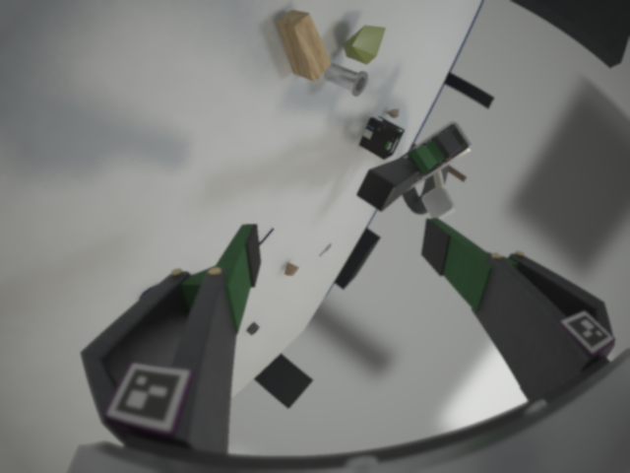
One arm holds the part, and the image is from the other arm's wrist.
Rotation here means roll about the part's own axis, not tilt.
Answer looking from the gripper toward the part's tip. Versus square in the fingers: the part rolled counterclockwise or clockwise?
Clockwise
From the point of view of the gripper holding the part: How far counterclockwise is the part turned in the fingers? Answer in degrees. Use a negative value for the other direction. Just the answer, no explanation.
-25
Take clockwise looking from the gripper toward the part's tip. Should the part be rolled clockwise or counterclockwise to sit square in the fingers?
Counterclockwise
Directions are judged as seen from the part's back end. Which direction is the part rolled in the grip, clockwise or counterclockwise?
Clockwise
